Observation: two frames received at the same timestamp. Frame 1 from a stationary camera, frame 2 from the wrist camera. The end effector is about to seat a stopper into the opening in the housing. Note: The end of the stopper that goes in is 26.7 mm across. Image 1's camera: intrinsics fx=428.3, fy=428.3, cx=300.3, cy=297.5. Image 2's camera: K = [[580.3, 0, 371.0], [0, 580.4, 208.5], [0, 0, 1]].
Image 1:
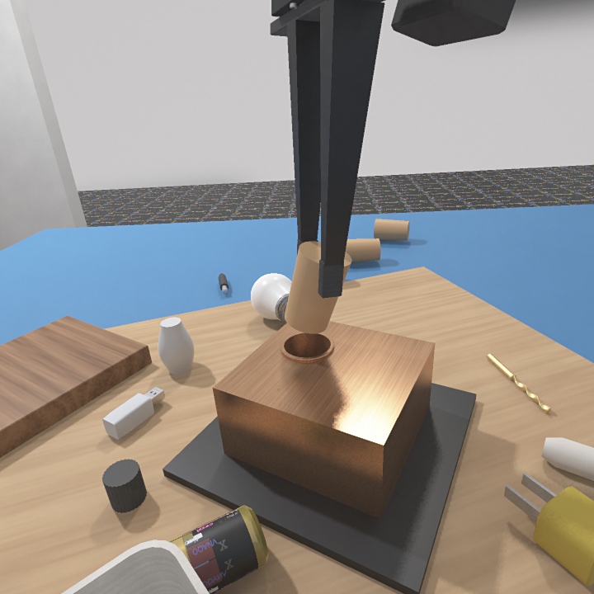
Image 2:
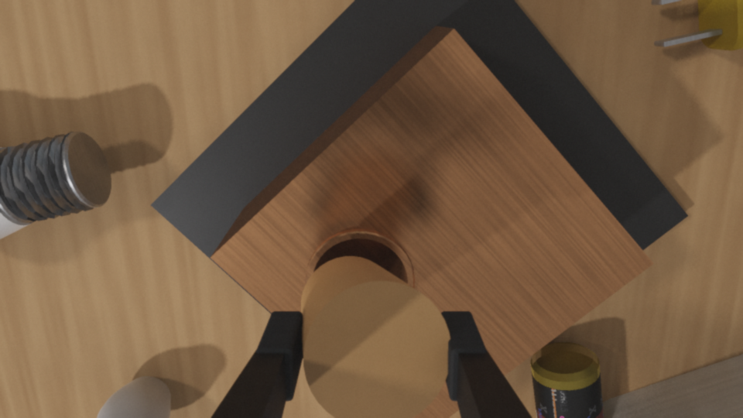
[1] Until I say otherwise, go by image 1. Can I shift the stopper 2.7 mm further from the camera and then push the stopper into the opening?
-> Not yet. That move goes the wrong way. Swing the stopper's rear end 17° to the left and 6° further from the camera, pivoting on its tip. Move the stopper 2.7 mm nearer to the camera. Then push it straight in.
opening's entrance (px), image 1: [307, 344]
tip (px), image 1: [306, 320]
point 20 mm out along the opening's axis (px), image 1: [305, 313]
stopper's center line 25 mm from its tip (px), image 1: [317, 282]
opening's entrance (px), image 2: [360, 283]
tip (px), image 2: [349, 303]
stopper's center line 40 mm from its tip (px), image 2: [376, 351]
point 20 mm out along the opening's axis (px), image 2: [358, 317]
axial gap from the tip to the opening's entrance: 14.3 mm
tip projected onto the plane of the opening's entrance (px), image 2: [351, 280]
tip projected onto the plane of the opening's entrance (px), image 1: [307, 342]
